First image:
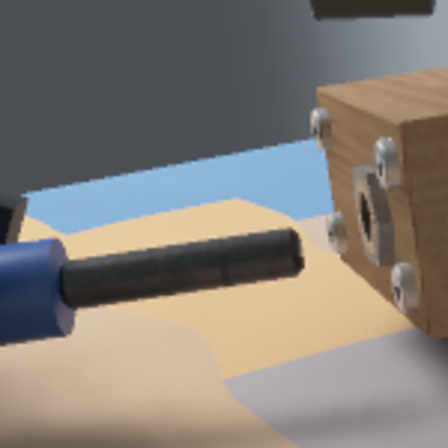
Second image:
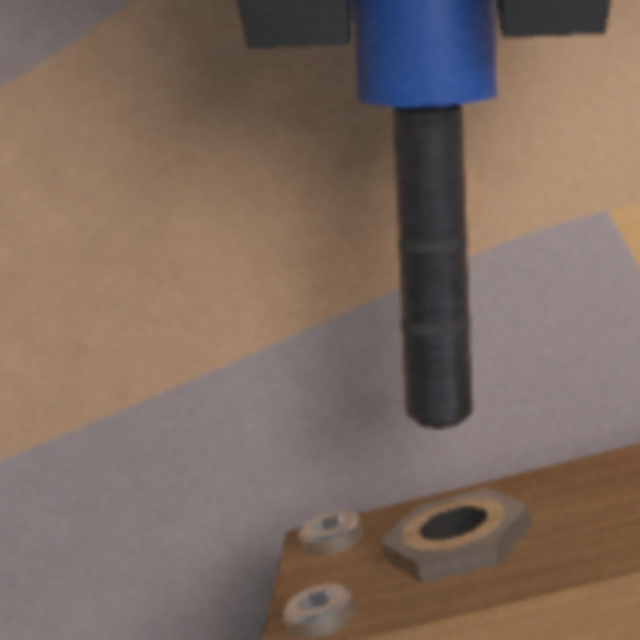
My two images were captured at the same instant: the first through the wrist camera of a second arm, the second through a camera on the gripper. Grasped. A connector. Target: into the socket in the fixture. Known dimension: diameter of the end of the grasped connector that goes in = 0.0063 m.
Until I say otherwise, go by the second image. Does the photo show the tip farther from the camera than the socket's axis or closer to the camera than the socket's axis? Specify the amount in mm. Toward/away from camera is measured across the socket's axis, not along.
farther, 3 mm

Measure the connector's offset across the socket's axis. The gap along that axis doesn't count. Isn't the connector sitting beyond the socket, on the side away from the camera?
Yes

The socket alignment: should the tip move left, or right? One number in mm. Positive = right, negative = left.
-1

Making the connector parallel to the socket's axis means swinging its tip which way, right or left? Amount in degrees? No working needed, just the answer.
right, 13.4°

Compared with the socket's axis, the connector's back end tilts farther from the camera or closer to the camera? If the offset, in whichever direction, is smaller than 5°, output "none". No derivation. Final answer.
none
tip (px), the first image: (301, 251)
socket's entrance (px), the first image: (366, 216)
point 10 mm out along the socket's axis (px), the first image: (288, 231)
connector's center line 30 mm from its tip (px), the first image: (62, 286)
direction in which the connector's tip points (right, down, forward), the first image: [0.99, -0.14, 0.09]
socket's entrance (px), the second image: (453, 523)
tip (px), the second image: (439, 420)
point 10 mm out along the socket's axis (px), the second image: (423, 421)
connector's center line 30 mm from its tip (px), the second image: (427, 97)
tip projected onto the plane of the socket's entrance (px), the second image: (464, 506)
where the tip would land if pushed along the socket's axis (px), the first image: (367, 238)

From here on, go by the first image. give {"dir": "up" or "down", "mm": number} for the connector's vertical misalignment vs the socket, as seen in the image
{"dir": "down", "mm": 3}

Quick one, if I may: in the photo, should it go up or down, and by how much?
Up, 3 mm
